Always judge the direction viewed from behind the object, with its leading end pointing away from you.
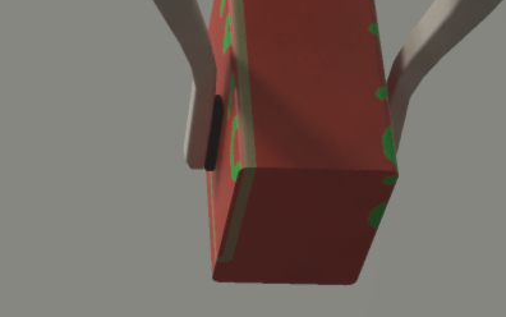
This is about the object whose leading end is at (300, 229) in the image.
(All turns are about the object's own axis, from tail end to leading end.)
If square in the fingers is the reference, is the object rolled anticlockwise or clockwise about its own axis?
clockwise

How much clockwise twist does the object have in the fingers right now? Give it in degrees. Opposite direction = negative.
1.6
